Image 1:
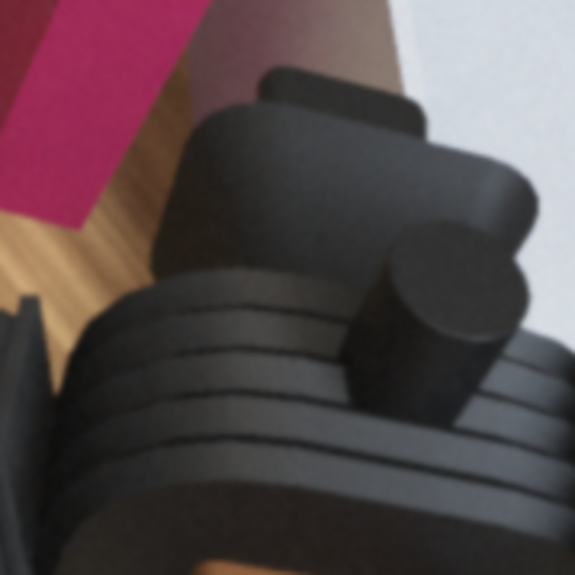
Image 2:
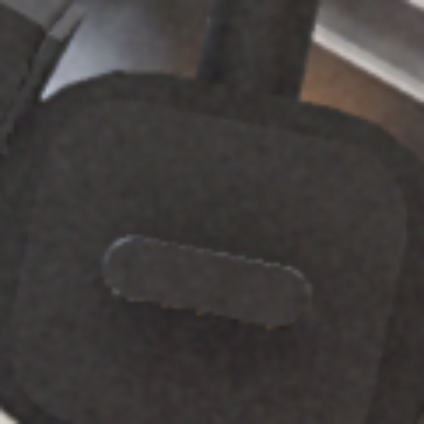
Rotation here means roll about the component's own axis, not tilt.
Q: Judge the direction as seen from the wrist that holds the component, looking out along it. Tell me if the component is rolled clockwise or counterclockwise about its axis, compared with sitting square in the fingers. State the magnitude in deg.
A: clockwise, 17°
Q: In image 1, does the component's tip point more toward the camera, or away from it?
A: away
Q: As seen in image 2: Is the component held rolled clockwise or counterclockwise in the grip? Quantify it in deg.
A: counterclockwise, 17°
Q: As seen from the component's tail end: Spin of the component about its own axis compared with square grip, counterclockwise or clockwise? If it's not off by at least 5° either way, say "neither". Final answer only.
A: clockwise
